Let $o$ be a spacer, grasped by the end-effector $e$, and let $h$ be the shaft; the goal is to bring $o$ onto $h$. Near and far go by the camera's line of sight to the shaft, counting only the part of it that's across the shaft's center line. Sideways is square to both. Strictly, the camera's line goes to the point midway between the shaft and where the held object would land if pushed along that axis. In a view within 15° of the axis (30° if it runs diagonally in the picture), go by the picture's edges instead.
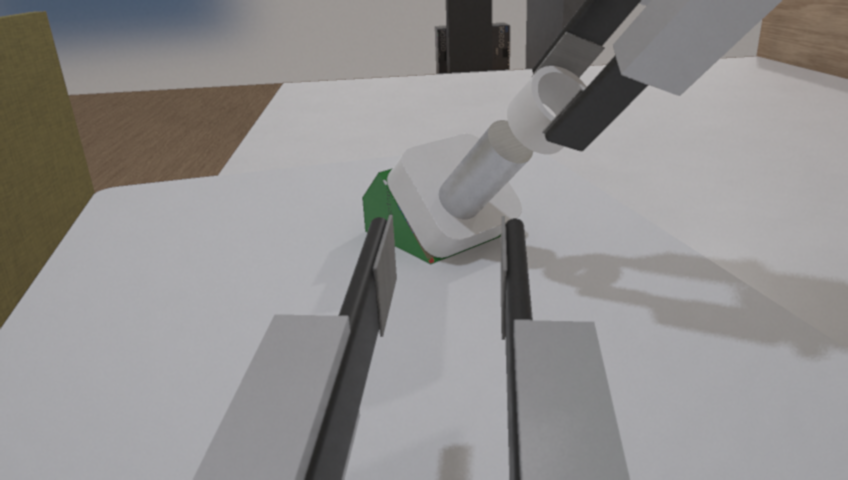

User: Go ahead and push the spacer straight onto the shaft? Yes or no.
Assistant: No. Tilt the spacer's rear end 5° farther from the camera, pivoting on its leading end. Shift the spacer 4 mm left and 3 mm farther from the camera. Then slide it straight on.
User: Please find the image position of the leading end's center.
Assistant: (537, 123)
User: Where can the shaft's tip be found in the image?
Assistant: (511, 141)
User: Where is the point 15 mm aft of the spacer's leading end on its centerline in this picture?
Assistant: (555, 105)
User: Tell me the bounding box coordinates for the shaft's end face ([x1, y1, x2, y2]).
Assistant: [488, 120, 533, 163]
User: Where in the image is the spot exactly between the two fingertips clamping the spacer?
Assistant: (555, 110)
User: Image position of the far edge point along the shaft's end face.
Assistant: (522, 128)
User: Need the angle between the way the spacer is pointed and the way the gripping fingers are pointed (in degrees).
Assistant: 10
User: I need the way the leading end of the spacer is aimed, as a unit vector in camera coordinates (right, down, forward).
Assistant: [-0.38, 0.38, 0.85]
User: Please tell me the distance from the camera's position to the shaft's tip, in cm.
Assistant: 31.9 cm
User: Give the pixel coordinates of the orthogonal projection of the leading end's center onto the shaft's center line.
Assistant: (534, 115)
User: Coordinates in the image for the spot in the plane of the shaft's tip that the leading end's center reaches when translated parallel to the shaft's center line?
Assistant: (513, 150)
